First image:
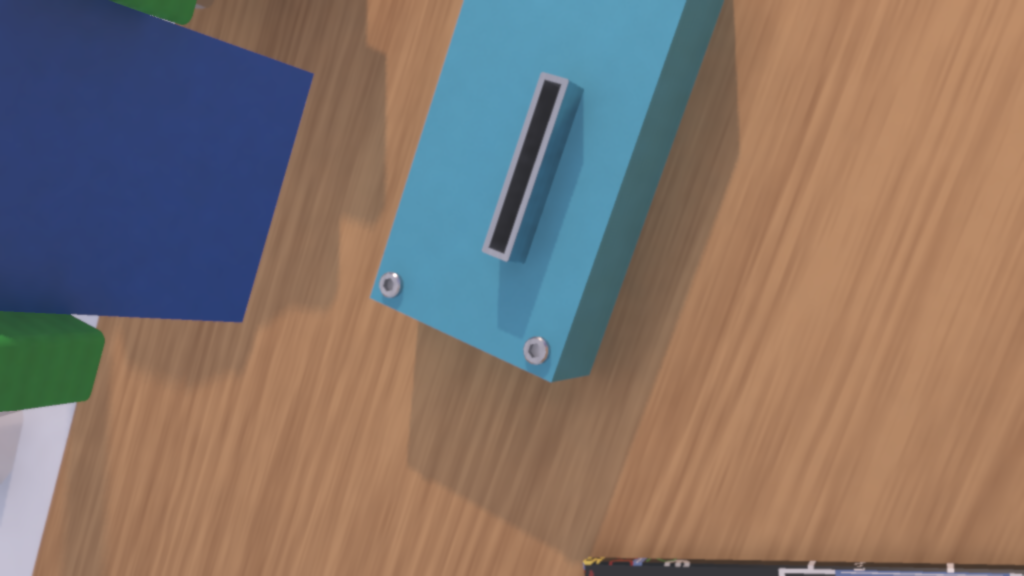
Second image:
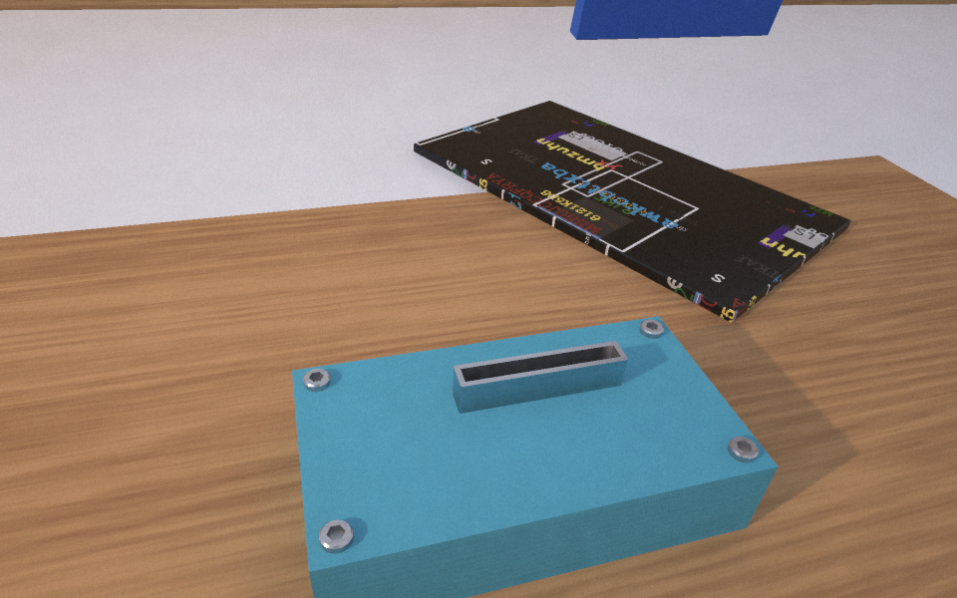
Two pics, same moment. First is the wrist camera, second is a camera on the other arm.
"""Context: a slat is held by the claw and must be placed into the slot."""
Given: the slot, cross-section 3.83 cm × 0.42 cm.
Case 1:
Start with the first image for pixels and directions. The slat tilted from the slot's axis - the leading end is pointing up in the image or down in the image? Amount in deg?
down, 1°
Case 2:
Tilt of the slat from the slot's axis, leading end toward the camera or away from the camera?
toward
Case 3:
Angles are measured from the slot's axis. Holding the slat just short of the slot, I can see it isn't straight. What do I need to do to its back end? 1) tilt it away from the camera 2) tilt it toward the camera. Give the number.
2
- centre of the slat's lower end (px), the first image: (272, 198)
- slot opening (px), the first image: (524, 167)
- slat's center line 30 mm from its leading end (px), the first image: (60, 156)
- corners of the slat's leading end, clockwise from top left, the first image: (301, 69), (315, 74), (243, 322), (231, 315)
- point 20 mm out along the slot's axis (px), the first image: (479, 152)
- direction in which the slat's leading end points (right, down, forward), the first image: [0.58, 0.07, 0.81]
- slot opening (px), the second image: (542, 362)
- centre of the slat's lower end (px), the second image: (671, 34)
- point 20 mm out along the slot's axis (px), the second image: (553, 293)
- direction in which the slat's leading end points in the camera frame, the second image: [-0.10, 0.69, 0.72]
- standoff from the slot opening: 72.7 mm
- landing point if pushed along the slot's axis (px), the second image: (600, 350)
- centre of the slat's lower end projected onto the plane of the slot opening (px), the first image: (505, 235)
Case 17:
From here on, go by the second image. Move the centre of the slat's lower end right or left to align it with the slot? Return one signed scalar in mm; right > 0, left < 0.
-12.8
